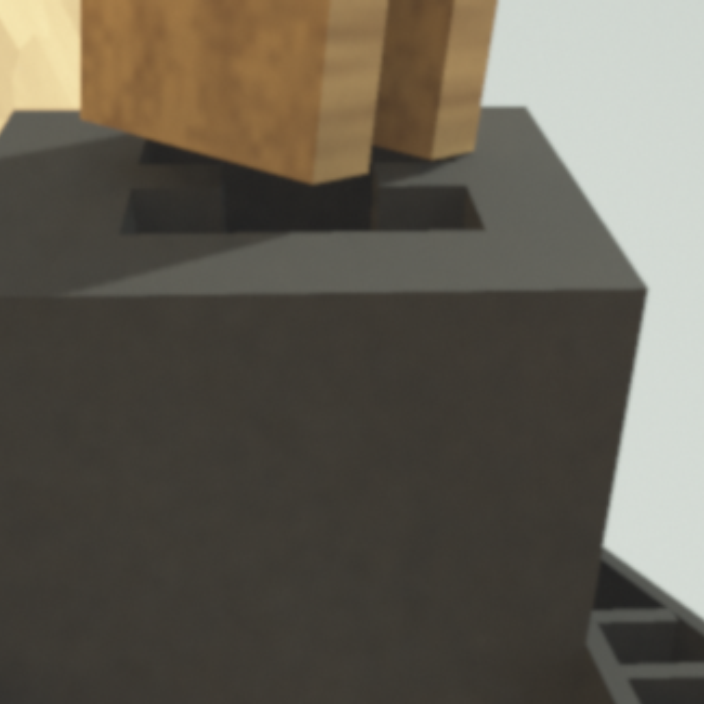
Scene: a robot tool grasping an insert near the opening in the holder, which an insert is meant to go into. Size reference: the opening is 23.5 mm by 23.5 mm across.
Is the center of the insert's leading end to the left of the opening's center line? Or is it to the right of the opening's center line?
Left
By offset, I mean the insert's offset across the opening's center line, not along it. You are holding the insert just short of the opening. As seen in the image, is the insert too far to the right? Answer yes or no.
No
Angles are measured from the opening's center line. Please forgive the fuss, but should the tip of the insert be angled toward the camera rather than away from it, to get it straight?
No
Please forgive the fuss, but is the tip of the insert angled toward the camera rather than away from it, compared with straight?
Yes
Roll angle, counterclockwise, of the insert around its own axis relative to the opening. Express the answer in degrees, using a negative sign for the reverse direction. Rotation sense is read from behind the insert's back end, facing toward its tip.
-39
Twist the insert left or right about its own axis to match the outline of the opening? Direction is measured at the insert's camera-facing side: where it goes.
Right
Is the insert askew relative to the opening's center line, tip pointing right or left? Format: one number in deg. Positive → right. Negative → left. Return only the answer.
-6
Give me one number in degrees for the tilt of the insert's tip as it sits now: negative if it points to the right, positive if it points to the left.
+6°
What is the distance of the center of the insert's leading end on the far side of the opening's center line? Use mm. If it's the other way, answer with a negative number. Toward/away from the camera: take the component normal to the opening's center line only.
+3.4
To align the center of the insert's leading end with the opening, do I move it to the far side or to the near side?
Near side
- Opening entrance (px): [299, 174]
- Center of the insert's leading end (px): [283, 135]
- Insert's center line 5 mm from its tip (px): [289, 61]
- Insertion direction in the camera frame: [-0.01, 0.80, 0.60]
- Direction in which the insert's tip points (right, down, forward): [-0.11, 0.85, 0.52]
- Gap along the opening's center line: 1.8 mm
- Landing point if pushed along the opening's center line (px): [283, 160]
